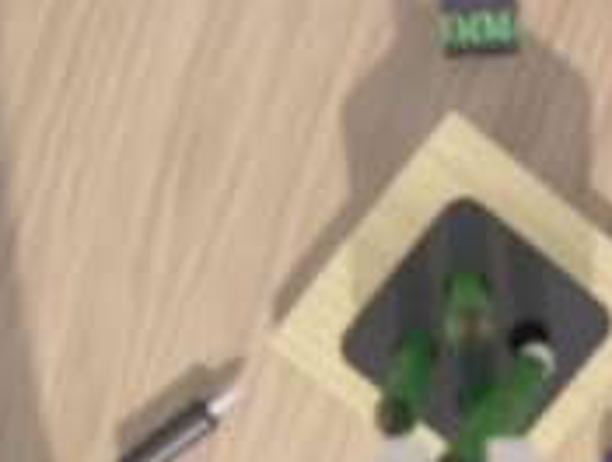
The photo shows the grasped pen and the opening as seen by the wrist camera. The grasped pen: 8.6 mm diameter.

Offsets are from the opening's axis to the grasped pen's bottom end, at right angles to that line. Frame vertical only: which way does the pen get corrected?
Toward the top

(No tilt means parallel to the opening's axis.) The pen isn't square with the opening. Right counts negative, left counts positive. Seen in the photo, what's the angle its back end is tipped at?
10°

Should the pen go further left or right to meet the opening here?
left

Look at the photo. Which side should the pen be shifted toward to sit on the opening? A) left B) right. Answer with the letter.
A

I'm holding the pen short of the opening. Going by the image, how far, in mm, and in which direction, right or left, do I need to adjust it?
2 mm, left
